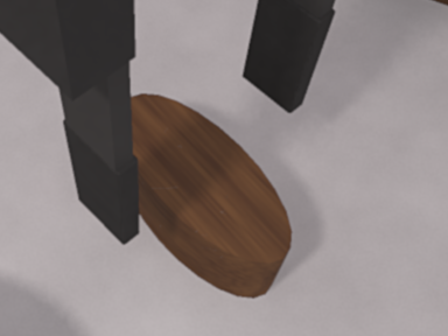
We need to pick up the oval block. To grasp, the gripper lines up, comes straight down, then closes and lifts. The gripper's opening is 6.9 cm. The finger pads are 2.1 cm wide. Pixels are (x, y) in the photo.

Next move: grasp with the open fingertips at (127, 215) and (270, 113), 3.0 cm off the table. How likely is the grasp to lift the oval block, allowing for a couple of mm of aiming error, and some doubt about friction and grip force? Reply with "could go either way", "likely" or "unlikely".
could go either way
